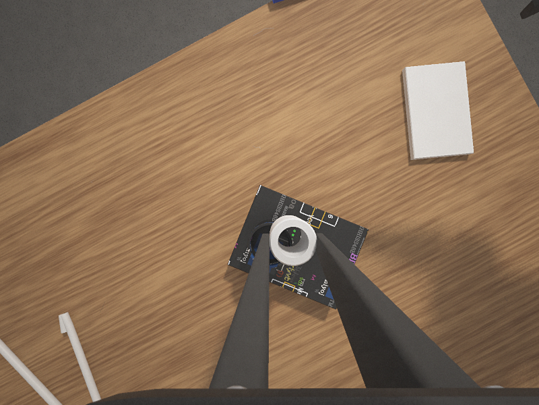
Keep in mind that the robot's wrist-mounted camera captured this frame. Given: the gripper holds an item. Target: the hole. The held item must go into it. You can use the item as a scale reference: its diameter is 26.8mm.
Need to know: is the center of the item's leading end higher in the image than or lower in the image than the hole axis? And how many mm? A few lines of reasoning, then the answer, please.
Leading end at (288, 234), hole at (270, 245)
Gap along the axis ≈ 6.3 mm
Pushed straight in, it lands at (288, 233)
Its miss has a component of 12.2 px up in the image
Scale that way ≈ 1.38 px/mm
Offset = 12.2 / 1.38 = 8.8 mm
Answer: Higher, 8.8 mm
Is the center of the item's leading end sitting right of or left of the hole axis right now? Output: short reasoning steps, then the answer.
Leading end at (288, 234), hole at (270, 245)
Gap along the axis ≈ 6.3 mm
Pushed straight in, it lands at (288, 233)
Its miss has a component of 18.0 px right
Scale that way ≈ 1.38 px/mm
Offset = 18.0 / 1.38 = 13.0 mm
Answer: Right
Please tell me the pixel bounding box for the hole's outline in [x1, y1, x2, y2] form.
[249, 225, 290, 265]
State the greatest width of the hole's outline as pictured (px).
40 px
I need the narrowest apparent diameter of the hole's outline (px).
40 px
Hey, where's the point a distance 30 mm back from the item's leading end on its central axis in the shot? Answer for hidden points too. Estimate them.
(293, 242)
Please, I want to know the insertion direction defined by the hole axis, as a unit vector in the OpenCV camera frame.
[0.01, 0.00, 1.00]
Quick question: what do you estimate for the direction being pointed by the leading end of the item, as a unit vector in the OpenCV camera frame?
[0.01, 0.00, 1.00]
